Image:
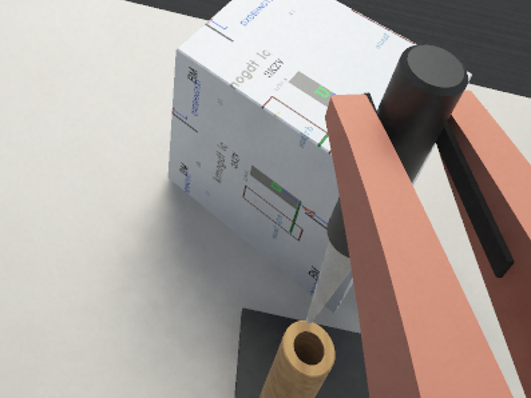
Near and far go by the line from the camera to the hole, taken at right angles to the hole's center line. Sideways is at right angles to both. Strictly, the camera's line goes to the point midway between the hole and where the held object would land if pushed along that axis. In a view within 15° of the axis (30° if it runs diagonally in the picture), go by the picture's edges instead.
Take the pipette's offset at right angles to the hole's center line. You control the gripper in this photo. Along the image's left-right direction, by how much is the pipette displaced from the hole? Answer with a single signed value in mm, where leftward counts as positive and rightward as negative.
+3.0 mm
